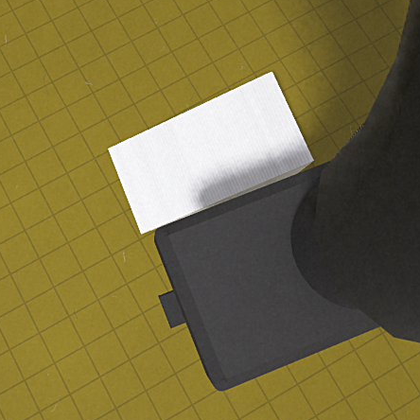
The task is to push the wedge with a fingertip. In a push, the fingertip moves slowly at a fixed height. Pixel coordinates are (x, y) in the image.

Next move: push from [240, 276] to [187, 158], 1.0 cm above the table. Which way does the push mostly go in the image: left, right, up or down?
up

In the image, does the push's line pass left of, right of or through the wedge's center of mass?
Left of it

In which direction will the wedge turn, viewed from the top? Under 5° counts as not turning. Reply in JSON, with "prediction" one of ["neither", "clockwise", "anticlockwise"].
{"prediction": "clockwise"}
